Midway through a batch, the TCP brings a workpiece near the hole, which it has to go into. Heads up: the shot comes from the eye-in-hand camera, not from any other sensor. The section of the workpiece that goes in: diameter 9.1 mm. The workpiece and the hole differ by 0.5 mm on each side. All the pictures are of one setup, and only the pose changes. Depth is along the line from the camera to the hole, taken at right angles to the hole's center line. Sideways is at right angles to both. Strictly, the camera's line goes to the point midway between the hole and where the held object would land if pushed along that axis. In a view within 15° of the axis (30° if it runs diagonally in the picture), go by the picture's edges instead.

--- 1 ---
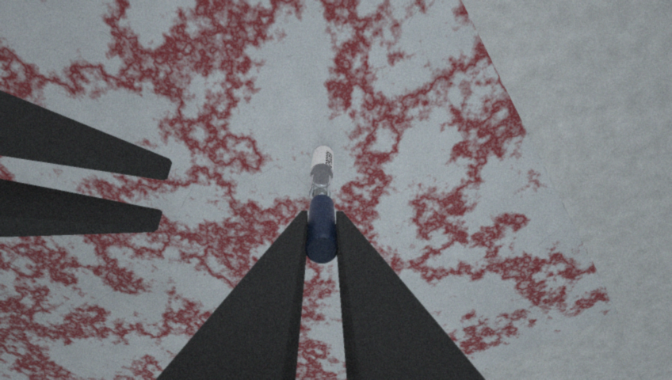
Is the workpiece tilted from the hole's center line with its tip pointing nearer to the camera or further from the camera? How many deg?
further, 10°
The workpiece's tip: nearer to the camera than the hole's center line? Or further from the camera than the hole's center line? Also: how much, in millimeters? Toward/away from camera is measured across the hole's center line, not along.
nearer, 4.9 mm
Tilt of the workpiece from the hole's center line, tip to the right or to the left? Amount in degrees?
left, 1°
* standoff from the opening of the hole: 7.5 mm

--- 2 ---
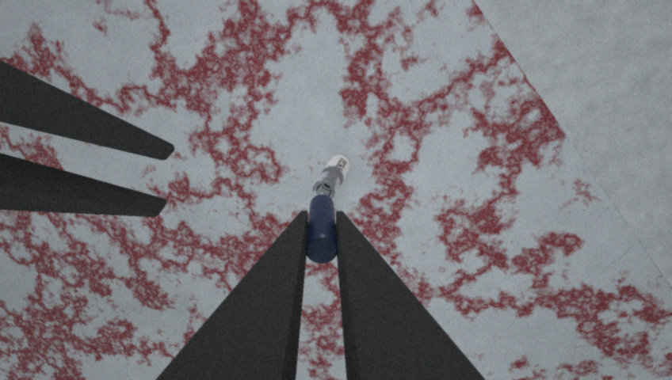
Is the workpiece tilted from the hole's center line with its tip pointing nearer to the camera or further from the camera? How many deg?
further, 6°
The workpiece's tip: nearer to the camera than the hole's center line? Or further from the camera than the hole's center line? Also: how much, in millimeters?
further, 1.6 mm
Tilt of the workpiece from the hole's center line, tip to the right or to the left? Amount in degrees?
left, 9°
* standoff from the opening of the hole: 1.0 mm

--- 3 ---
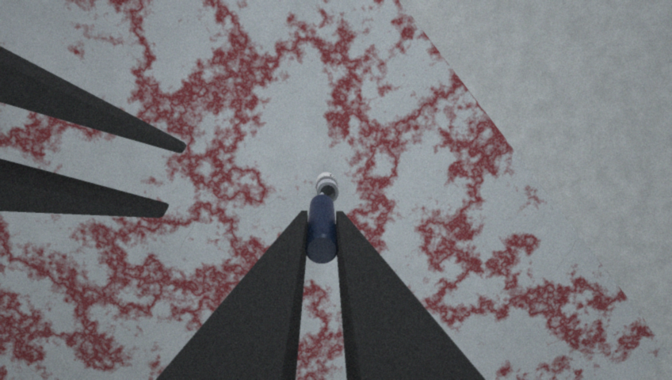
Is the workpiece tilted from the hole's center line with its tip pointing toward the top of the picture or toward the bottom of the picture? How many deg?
up, 10°
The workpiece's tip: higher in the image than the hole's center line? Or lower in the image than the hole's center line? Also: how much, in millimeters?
higher, 0.7 mm
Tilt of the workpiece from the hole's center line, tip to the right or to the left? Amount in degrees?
0°
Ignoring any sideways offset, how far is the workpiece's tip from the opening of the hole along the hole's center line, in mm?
Unclear when looking along the axis: about 0 to 14 mm. A look from the side would settle it.

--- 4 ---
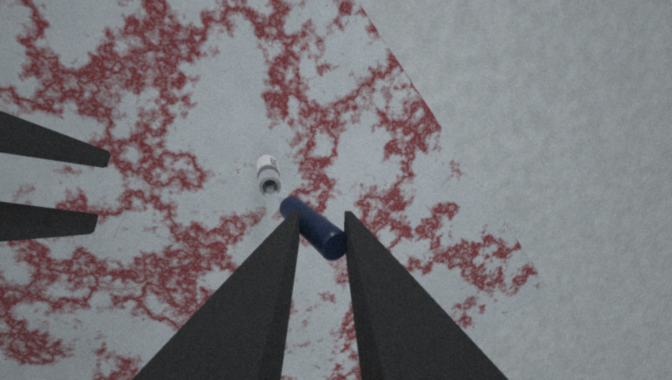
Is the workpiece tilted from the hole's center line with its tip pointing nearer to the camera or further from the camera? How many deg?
nearer, 2°
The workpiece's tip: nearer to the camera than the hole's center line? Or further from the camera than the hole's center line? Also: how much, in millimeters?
further, 0.6 mm
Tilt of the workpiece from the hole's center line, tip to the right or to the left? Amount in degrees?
left, 15°
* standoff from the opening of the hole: 20.9 mm

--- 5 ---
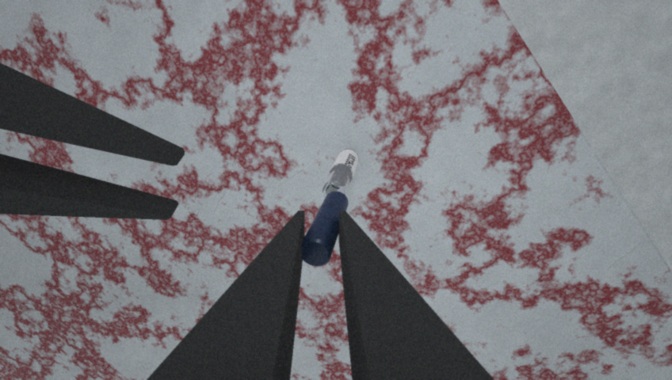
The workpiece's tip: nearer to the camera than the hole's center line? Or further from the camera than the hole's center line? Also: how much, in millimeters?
nearer, 5.2 mm
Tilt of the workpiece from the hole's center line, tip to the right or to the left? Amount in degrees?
right, 1°
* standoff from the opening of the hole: 0.2 mm

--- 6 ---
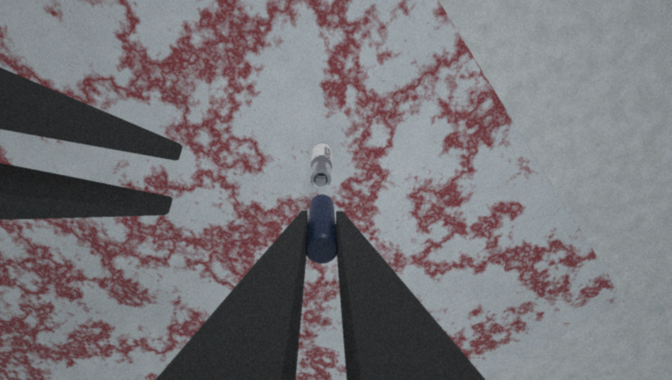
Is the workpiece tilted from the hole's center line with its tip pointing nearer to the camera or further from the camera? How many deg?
further, 5°
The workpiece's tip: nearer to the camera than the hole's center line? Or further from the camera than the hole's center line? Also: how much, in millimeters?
further, 1.2 mm
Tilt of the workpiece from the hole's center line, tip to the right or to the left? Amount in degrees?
0°
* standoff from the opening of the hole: 22.0 mm

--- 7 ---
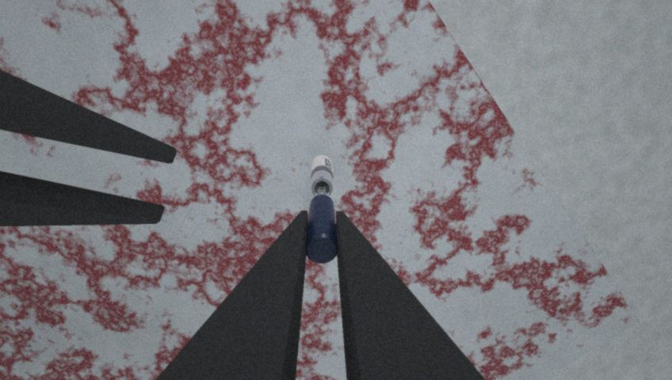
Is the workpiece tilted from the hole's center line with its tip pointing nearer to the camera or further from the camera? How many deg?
0°
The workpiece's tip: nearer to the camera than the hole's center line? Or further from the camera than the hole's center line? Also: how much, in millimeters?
0.0 mm
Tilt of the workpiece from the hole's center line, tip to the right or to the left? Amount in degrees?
0°
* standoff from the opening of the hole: 10.8 mm
